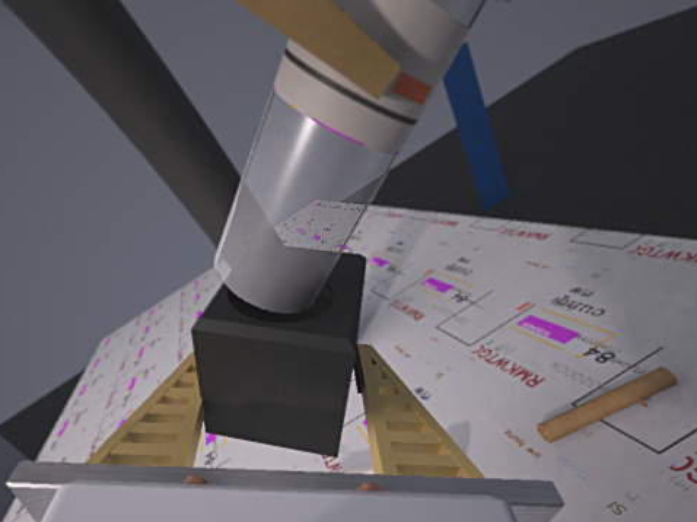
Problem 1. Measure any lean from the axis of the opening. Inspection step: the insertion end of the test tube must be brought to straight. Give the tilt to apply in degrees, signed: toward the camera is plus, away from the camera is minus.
5°
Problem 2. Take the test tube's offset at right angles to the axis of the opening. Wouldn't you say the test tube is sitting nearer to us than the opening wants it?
Yes
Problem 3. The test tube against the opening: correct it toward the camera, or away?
away
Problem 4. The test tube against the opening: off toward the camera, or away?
toward the camera
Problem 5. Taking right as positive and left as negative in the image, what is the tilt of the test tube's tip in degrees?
-21°
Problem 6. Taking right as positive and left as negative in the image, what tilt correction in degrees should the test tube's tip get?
21°
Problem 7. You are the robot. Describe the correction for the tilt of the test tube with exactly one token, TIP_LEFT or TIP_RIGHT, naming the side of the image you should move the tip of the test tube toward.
TIP_RIGHT
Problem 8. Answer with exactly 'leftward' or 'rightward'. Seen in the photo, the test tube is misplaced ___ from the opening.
leftward
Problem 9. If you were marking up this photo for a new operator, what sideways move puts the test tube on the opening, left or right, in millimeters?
Right, 4.1 mm
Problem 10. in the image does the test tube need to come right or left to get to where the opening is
right
